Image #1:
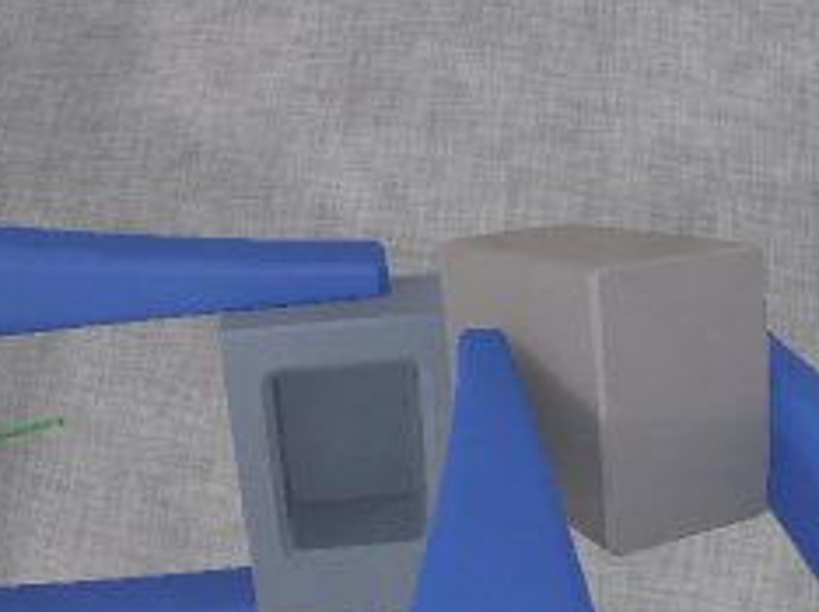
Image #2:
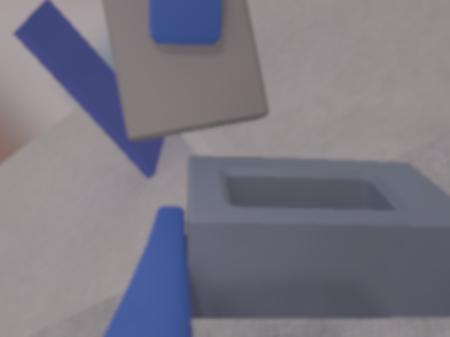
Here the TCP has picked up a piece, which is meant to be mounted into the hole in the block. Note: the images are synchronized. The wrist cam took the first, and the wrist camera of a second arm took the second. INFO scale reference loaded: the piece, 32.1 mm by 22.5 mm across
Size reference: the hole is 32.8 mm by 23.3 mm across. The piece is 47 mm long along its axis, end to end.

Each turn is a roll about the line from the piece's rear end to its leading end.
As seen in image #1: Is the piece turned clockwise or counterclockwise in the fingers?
counterclockwise
